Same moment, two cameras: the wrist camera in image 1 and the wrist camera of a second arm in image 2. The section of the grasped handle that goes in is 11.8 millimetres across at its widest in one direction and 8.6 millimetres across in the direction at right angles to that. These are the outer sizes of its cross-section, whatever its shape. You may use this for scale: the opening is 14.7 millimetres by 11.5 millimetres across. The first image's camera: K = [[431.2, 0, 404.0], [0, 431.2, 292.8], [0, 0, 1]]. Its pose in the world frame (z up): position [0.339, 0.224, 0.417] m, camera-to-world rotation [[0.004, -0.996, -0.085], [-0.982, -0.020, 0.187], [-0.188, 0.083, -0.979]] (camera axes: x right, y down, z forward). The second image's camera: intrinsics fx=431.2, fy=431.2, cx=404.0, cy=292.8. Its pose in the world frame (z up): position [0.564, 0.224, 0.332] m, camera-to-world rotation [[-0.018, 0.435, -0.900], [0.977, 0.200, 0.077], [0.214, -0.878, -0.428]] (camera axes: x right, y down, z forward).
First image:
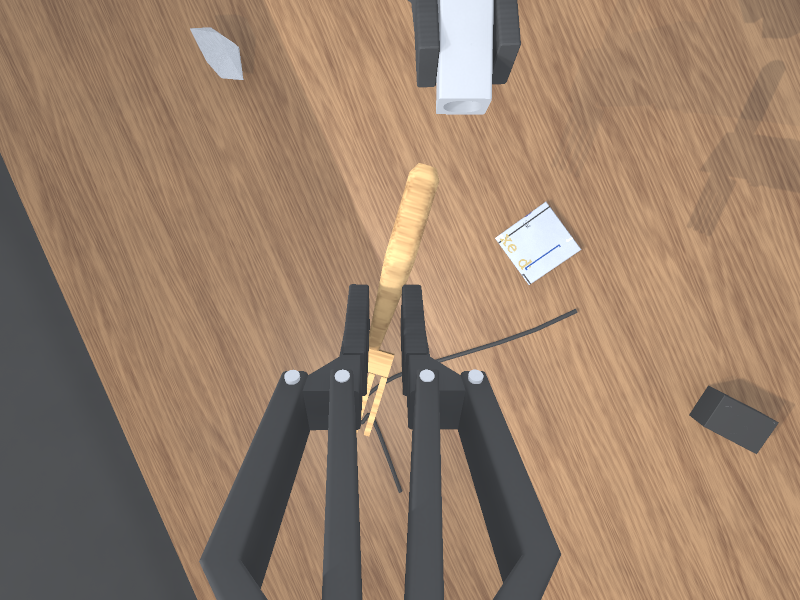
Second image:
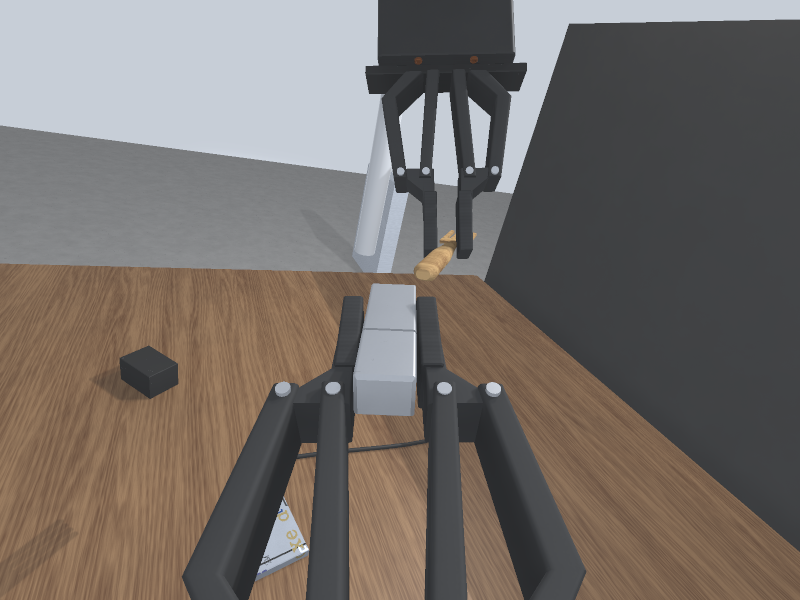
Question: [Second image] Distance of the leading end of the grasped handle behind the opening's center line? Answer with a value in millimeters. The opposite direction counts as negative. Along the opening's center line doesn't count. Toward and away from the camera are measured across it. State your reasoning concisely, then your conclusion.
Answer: The second image: leading end at (423, 274), opening at (393, 300)
The first image: leading end at (427, 165), opening at (462, 106)
Let g be the gap along the axis, d the offset away from the second image's camera, and s the offset to the right in the second image
s ≈ 13.2 mm
In the second image it looks 13.9 mm out along the axis: 0.47 g - 0.88 d + 0.06 s = 13.9
In the first image it looks 19.9 mm out along the axis: 0.94 g + 0.34 d - 0.04 s = 19.9
Solving: g = 22.7 mm, d = -2.8 mm
Answer: -2.8
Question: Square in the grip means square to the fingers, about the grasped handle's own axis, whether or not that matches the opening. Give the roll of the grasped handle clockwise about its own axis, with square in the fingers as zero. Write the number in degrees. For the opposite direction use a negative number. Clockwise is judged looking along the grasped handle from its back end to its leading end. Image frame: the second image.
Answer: -4
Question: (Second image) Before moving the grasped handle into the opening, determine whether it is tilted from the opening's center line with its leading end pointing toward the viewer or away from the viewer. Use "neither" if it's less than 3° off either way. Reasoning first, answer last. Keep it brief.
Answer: Leading end at (423, 274)
50 mm back along its center line: (445, 251)
If it were straight, that would be at (421, 238)
The difference has a component of 10.8 px away from the viewer
At about 1.61 px/mm, that's 10.8 / 1.61 = 6.7 mm
Its back end leans asin(6.7 / 50) = 8° that way, so its leading end points toward the viewer
Answer: toward
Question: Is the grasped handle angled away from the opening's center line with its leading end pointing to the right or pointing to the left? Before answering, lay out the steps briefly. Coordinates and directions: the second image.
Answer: Leading end at (423, 274)
50 mm back along its center line: (445, 251)
If it were straight, that would be at (421, 238)
The difference has a component of 23.9 px to the right
At about 1.71 px/mm, that's 23.9 / 1.71 = 14.0 mm
Its back end leans asin(14.0 / 50) = 16° that way, so its leading end points to the left
Answer: left
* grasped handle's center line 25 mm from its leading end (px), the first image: (408, 230)
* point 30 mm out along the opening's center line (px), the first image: (461, 187)
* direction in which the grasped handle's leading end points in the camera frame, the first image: [0.29, -0.94, -0.19]
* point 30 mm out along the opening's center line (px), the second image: (396, 272)
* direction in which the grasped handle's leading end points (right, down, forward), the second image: [-0.30, 0.31, -0.90]
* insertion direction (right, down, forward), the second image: [-0.02, 0.46, -0.89]
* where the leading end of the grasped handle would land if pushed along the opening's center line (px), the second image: (423, 296)
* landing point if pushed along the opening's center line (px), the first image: (428, 103)
